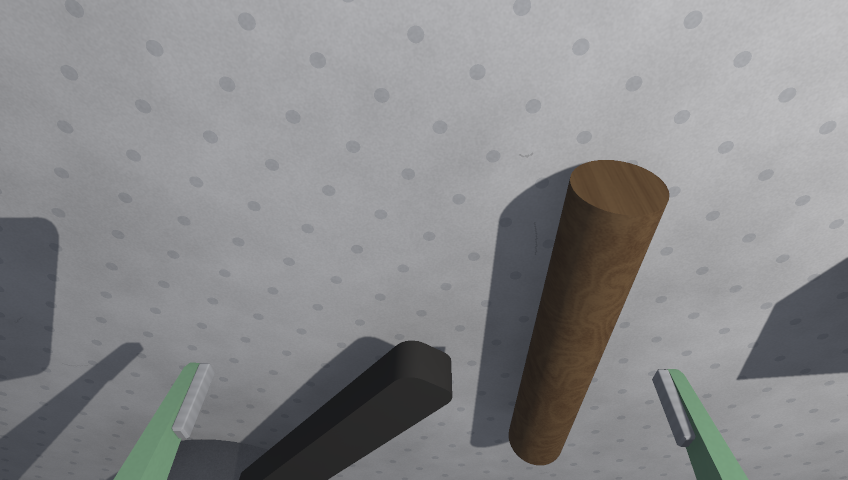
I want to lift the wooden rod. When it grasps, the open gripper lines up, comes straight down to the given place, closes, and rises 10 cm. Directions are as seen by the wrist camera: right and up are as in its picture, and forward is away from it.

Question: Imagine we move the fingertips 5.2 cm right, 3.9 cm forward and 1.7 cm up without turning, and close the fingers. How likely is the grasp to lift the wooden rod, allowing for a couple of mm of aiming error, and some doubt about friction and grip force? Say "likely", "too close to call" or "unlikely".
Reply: likely
